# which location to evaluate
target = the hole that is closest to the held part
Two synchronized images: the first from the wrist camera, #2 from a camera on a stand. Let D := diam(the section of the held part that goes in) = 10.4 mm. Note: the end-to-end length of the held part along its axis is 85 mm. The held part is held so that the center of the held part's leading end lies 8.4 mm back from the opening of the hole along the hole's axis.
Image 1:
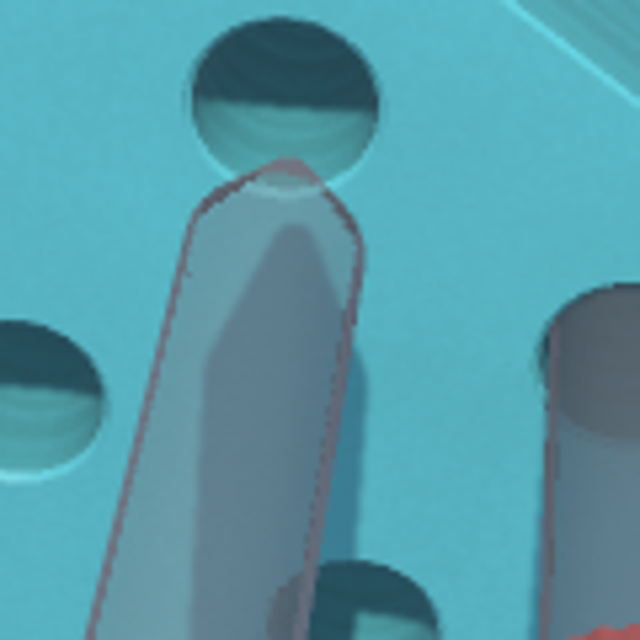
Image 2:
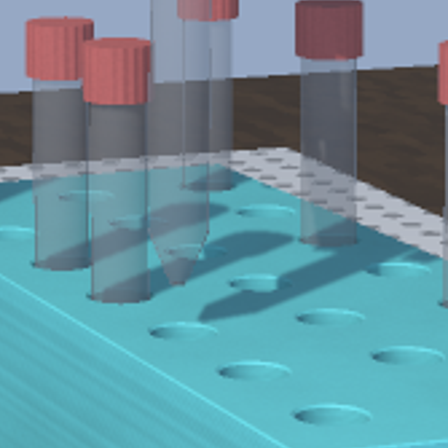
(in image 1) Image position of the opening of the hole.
[284, 109]
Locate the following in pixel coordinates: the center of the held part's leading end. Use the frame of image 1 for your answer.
[290, 175]
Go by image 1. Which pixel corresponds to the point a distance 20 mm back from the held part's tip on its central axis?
[254, 349]
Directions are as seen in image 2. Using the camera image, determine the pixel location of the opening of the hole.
[183, 331]
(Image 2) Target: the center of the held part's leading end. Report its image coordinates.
[177, 284]
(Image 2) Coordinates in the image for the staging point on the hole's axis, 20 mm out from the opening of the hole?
[183, 220]
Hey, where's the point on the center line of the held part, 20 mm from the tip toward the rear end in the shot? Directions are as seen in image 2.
[179, 172]
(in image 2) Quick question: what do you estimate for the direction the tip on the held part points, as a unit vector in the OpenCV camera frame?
[0.02, 0.99, 0.17]
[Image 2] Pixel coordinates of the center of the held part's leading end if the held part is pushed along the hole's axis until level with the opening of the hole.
[177, 330]
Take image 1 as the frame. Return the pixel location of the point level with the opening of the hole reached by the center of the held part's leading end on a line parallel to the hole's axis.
[301, 110]
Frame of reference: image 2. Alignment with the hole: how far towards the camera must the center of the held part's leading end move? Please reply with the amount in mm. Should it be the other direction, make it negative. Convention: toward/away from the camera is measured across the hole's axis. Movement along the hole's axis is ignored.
0.5
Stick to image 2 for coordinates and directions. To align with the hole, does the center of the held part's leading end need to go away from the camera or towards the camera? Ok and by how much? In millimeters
0.5 mm towards
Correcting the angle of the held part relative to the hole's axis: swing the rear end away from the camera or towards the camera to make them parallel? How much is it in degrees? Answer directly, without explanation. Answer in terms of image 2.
0.6° away
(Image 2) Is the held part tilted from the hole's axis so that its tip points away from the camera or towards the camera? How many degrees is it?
0.6° away
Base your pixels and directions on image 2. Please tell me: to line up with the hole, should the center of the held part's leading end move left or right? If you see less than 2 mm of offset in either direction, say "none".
none
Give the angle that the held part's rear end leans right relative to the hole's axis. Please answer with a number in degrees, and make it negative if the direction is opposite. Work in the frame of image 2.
0.7
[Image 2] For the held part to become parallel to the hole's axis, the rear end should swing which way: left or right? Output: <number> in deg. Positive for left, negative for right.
0.7
